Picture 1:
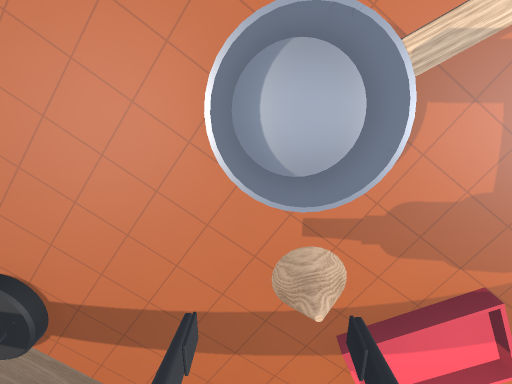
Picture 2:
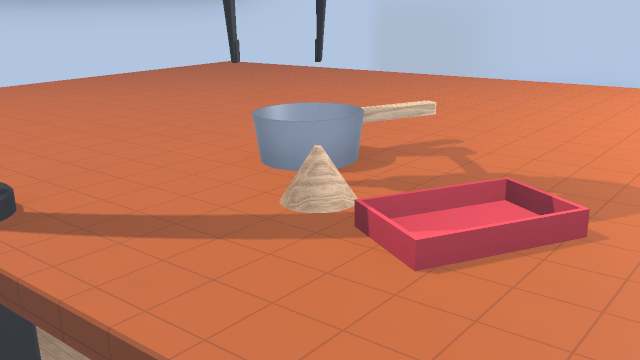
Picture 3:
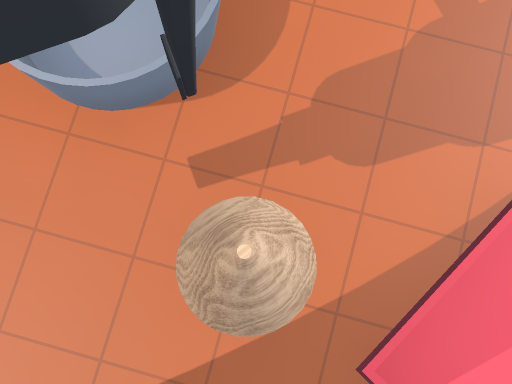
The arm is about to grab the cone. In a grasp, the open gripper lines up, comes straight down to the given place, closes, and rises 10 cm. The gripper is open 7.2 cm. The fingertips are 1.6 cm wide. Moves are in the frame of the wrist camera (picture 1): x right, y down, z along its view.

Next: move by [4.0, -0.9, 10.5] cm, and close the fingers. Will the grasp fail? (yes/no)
yes

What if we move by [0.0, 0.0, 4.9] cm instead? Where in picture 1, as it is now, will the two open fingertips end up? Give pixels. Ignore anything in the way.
[213, 289] and [323, 292]

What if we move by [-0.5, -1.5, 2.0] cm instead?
[196, 281] and [326, 284]

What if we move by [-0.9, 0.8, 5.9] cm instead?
[202, 296] and [306, 299]

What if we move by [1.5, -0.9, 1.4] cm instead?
[232, 294] and [367, 297]
